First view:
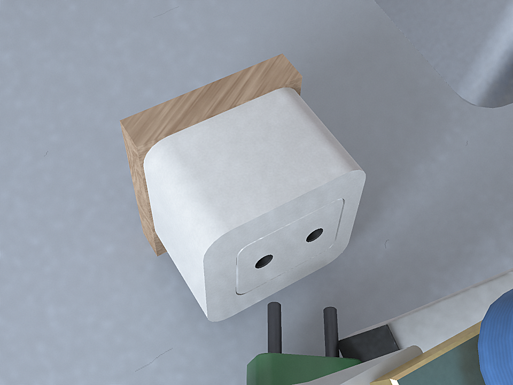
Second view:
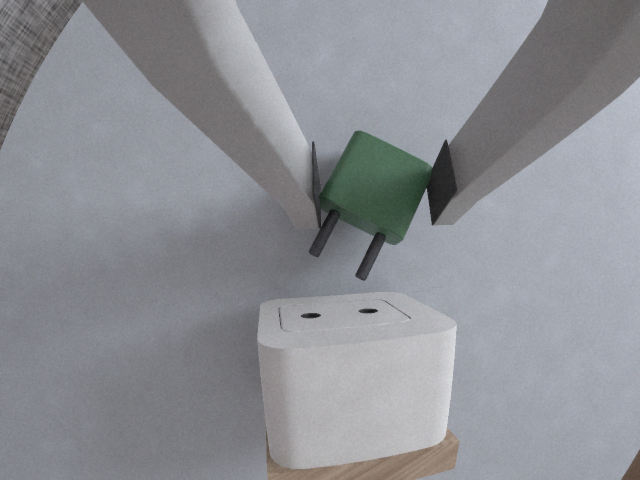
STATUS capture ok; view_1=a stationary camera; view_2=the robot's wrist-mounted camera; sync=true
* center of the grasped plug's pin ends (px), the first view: [302, 305]
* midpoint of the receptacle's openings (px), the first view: [289, 248]
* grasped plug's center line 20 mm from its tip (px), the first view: [304, 367]
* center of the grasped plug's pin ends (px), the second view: [336, 266]
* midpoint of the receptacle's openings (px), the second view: [340, 313]
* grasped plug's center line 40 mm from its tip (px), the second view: [382, 174]
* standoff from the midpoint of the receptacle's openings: 13.1 mm
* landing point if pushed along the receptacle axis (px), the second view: [337, 302]
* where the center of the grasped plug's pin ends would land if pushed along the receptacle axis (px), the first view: [280, 274]

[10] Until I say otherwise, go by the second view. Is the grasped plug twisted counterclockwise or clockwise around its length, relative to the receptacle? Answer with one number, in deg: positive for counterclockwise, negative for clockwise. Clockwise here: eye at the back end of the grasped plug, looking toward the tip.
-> -12

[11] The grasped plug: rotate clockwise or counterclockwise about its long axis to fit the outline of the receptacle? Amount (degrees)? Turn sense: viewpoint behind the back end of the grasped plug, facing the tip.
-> counterclockwise, 12°

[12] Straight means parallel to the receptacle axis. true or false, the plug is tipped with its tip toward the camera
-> true

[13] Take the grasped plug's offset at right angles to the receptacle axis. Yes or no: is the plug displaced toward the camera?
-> No

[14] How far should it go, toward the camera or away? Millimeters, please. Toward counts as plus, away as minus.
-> +15.8 mm

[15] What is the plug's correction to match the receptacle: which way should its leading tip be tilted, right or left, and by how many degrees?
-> Right, 29 degrees

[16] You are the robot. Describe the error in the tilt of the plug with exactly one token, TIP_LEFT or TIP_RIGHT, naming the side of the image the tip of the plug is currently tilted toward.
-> TIP_LEFT

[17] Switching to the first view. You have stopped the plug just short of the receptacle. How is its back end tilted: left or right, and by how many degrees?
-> Left, 31°

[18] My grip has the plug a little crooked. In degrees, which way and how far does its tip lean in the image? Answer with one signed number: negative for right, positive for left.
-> -31°
